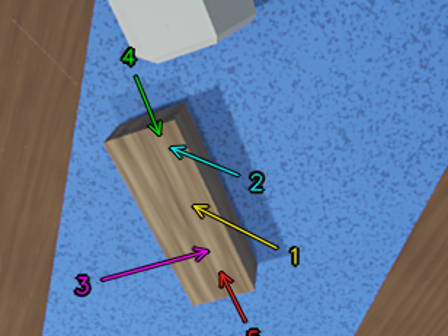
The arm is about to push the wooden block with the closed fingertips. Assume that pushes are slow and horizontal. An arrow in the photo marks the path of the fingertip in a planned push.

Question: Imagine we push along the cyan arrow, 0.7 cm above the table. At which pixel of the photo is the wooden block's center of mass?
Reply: (189, 210)

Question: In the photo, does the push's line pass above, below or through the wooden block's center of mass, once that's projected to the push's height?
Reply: Above it

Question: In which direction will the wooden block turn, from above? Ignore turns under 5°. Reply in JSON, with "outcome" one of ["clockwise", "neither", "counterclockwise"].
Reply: {"outcome": "counterclockwise"}
